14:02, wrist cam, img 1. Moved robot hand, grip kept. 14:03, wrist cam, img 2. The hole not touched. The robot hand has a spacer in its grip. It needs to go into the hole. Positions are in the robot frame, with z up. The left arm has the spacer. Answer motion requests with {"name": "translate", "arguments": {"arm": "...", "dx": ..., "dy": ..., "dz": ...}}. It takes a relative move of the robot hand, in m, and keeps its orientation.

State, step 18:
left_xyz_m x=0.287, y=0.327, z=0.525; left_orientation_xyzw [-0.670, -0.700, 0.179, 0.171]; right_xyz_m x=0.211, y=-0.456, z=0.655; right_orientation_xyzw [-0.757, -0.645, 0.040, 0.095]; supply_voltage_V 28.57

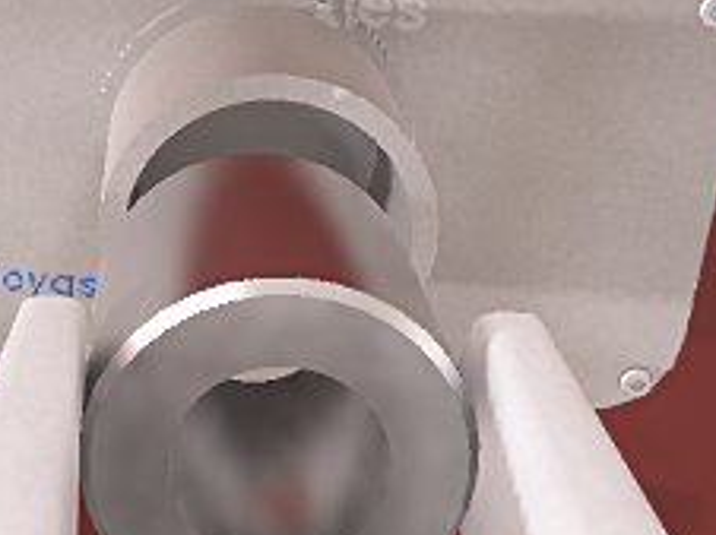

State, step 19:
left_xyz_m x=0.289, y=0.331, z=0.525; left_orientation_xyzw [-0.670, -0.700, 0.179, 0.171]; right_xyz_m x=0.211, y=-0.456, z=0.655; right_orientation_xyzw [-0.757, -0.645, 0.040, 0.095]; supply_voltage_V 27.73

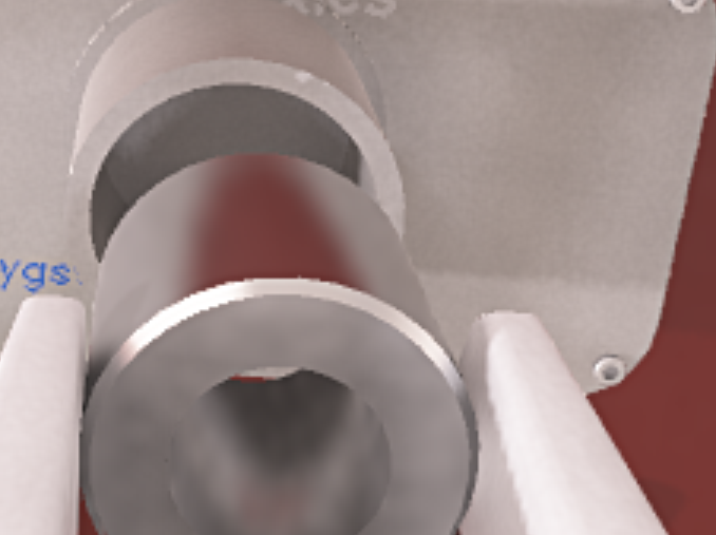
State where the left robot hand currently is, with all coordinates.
x=0.289, y=0.331, z=0.525
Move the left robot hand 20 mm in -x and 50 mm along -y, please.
{"name": "translate", "arguments": {"arm": "left", "dx": -0.020, "dy": -0.050, "dz": 0.000}}
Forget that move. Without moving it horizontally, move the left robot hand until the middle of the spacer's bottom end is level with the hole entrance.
{"name": "translate", "arguments": {"arm": "left", "dx": 0.000, "dy": 0.000, "dz": -0.018}}
